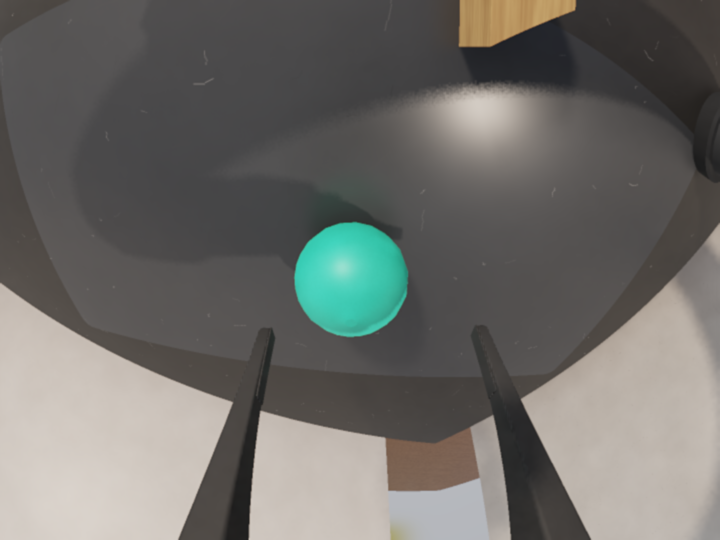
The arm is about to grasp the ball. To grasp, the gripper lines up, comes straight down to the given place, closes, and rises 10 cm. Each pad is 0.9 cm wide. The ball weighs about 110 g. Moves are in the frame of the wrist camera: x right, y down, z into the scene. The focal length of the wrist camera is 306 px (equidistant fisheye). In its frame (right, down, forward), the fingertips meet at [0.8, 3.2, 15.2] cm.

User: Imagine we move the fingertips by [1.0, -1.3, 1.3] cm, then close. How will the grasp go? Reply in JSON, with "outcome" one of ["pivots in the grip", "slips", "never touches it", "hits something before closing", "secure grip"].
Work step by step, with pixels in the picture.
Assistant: Open fingertips: [296, 305] and [481, 303]
Their height above the table: 6.3 cm
Way in: clear.
The fingers overlap it by 0.7 cm from their tips.
They meet a corner or a slope.
That's too steep for friction to hold.
Answer: {"outcome": "slips"}

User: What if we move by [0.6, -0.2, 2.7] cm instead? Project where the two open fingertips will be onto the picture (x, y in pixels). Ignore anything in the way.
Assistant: [294, 321] and [466, 319]

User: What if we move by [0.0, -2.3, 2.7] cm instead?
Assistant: [285, 285] and [458, 284]

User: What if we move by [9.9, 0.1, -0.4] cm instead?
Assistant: [467, 334] and [608, 321]
